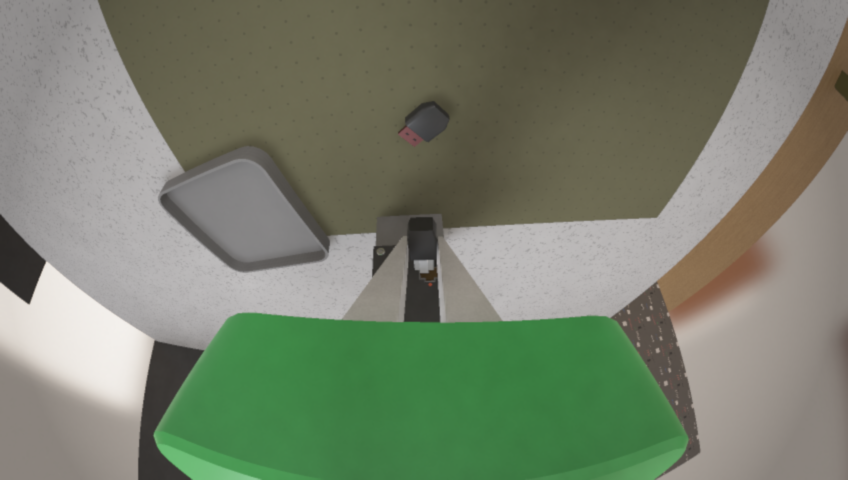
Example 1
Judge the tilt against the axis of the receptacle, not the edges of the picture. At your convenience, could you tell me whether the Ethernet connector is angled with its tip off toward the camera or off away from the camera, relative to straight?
Toward
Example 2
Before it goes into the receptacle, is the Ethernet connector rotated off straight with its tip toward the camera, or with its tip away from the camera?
It's rotated with its tip toward the camera.
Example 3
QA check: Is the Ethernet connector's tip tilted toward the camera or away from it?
The tip is tilted 1.6° toward the camera.
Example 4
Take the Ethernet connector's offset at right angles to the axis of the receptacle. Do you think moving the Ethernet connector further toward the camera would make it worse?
No
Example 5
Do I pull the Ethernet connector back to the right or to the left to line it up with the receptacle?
right
